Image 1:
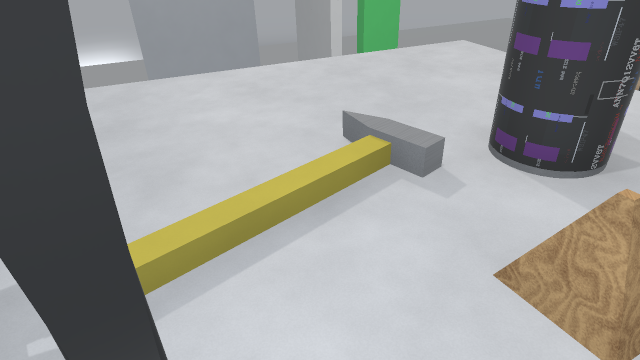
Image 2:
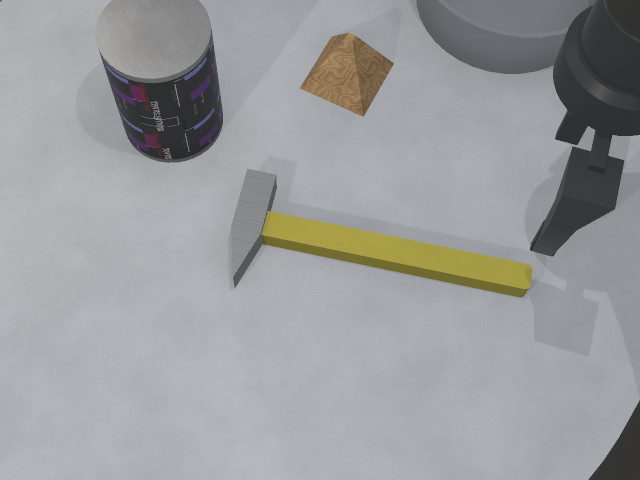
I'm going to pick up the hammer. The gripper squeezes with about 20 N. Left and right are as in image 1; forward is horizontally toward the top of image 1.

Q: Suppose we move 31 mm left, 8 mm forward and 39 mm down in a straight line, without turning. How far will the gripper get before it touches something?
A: All the way
